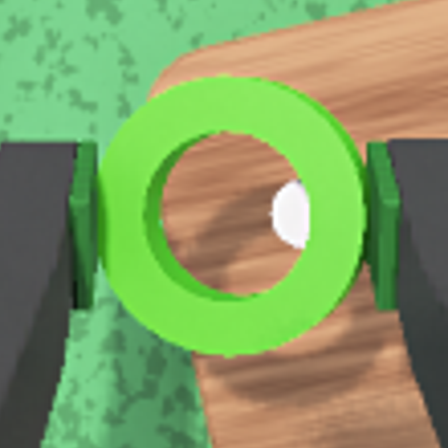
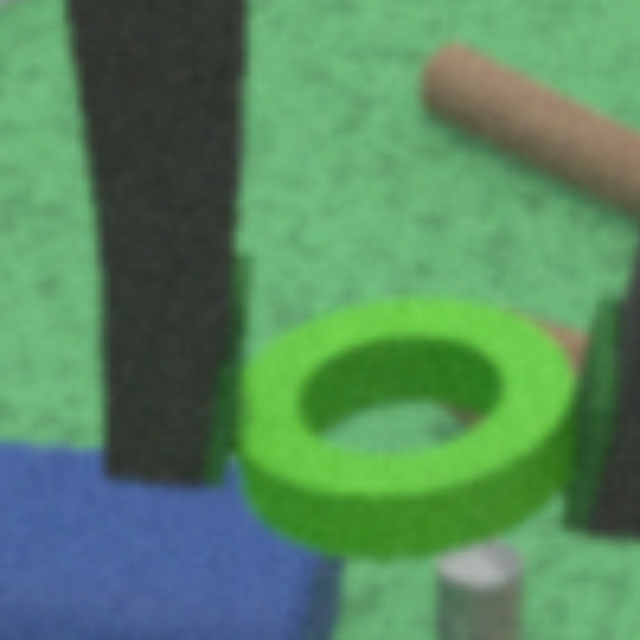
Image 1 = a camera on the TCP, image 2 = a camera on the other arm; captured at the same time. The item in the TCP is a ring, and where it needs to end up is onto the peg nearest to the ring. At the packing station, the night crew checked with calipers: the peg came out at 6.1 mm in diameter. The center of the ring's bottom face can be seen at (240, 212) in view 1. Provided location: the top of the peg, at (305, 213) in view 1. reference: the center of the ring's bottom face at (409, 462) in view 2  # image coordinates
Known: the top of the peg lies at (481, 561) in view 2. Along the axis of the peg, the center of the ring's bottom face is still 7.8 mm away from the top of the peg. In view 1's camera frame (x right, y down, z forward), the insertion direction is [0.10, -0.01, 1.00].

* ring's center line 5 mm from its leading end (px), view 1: (227, 216)
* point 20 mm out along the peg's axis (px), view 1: (291, 209)
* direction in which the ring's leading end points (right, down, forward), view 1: [0.22, -0.09, 0.97]
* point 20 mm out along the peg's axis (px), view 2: (490, 304)
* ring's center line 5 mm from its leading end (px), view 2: (401, 401)
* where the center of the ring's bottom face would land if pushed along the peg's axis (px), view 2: (406, 560)
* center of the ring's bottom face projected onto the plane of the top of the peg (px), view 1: (248, 214)
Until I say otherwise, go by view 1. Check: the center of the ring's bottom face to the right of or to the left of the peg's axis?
left
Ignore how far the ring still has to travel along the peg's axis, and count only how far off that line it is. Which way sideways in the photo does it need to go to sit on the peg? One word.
right
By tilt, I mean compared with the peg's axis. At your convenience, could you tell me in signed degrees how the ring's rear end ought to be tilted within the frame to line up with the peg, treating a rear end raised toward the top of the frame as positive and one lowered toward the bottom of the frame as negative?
+4°
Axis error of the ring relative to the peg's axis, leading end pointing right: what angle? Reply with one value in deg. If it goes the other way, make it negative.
7
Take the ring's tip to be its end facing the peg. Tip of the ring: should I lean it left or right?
Left.
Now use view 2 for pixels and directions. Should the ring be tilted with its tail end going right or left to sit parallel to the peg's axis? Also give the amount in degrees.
right, 7°
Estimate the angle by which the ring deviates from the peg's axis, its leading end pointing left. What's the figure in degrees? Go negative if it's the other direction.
-7
